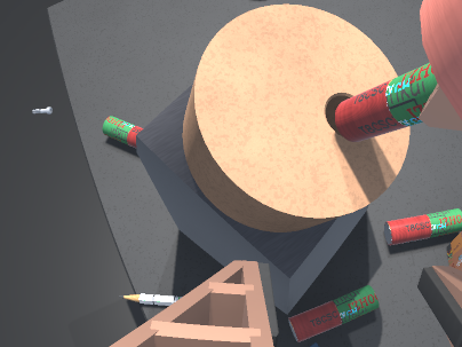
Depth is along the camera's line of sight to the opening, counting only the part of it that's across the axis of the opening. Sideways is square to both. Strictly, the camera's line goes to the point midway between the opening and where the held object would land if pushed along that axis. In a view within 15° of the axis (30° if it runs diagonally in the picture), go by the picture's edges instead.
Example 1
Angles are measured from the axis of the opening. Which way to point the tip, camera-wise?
Away from the camera.
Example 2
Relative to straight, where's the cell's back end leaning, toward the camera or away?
It's leaning away from the camera.
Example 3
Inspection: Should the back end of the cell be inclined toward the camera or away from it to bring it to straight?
The back end should be inclined 4° toward the camera.
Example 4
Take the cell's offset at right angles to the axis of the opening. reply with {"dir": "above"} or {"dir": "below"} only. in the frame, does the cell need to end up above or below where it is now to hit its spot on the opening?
{"dir": "above"}
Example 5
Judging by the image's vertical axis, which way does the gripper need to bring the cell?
Up
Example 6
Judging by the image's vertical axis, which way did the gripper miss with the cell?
Down
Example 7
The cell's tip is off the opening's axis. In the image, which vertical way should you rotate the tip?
Down
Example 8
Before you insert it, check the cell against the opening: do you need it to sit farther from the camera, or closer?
Farther
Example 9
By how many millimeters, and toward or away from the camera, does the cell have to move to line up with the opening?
2.9 mm away from the camera.
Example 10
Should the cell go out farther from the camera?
Yes
